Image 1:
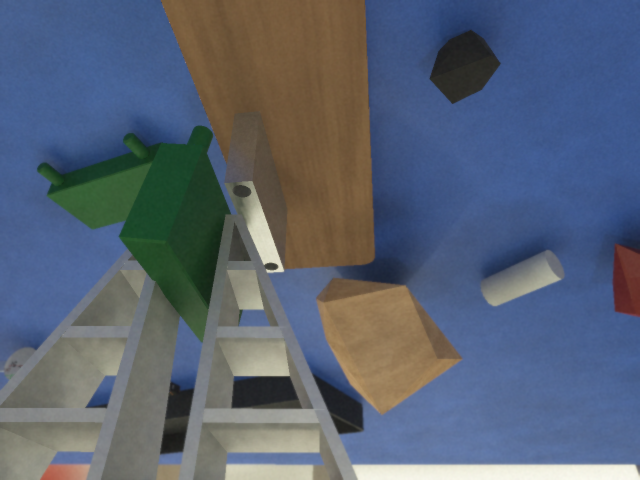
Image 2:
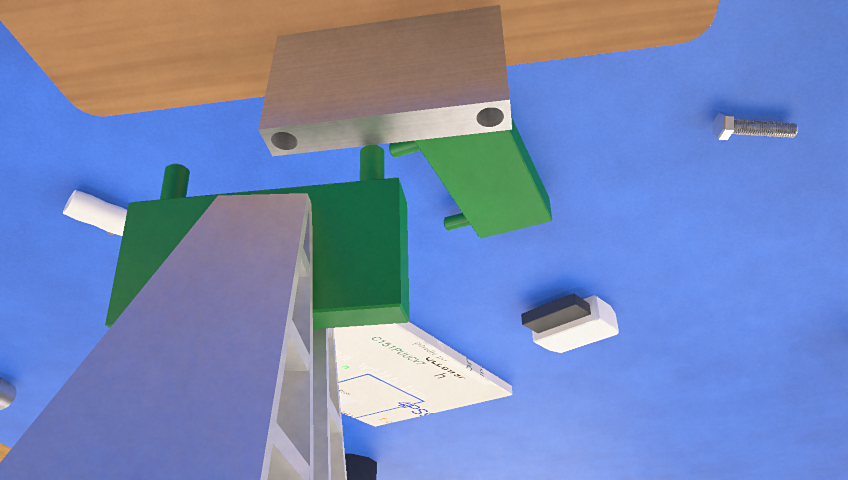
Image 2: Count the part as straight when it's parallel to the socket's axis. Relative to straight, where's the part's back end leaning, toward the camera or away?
It's leaning away from the camera.

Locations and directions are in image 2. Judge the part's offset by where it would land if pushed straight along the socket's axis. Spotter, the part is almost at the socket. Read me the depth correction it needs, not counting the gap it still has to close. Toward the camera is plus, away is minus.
+11 mm

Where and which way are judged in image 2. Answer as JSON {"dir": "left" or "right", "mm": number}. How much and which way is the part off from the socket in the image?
{"dir": "left", "mm": 20}

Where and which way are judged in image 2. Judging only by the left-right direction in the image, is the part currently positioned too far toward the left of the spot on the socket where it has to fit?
Yes

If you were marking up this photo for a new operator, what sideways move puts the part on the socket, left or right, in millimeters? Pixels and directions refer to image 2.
Right, 20 mm

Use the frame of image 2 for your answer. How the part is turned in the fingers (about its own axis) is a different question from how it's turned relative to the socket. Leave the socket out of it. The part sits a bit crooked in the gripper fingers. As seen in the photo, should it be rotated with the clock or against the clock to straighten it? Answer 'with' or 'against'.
with

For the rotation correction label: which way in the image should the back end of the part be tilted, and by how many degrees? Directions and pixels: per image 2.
Left, 4°

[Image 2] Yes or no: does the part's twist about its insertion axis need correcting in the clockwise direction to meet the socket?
No

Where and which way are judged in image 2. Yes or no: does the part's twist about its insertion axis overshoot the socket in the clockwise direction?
Yes
